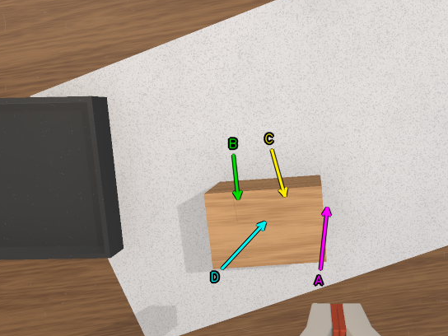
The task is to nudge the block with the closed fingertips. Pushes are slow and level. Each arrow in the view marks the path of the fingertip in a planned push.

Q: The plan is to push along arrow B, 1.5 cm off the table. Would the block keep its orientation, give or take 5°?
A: No.
